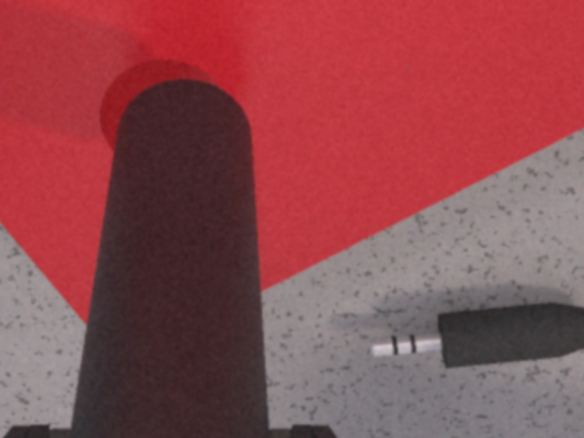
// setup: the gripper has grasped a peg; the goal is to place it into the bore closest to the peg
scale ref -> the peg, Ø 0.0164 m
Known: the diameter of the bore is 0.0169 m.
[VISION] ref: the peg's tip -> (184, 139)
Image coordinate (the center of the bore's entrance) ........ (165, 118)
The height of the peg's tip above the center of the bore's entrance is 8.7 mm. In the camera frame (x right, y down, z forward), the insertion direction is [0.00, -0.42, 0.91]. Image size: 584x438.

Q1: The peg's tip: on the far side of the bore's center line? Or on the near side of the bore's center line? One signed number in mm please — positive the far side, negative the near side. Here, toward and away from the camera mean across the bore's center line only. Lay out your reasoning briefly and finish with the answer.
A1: Tip at (184, 139), bore at (165, 118)
Gap along the axis ≈ 8.7 mm
Pushed straight in, it lands at (185, 105)
Its miss has a component of 14.2 px to the near side
Scale that way ≈ 6.88 px/mm
Offset = 14.2 / 6.88 = 2.1 mm
Final answer: -2.1
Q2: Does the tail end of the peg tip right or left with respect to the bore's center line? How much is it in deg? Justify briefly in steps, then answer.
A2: Tip at (184, 139)
30 mm back along its center line: (177, 292)
If it were straight, that would be at (177, 292)
The difference has a component of 0.0 px left
At about 10.26 px/mm, that's 0.0 / 10.26 = 0.0 mm
Its tail end leans asin(0.0 / 30) = 0° that way
Final answer: 0°
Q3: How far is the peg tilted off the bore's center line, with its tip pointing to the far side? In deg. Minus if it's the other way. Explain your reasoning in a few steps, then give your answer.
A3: If it were straight, the peg would be seen about 30° from end-on
It's seen about 30° from end-on
Its tail end leans 30 - 30 = 0°
Final answer: 0
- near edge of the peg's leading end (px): (188, 79)
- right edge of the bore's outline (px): (230, 122)
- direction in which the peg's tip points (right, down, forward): [0.00, -0.42, 0.91]
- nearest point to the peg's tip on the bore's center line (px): (162, 152)
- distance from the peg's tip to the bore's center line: 3.3 mm
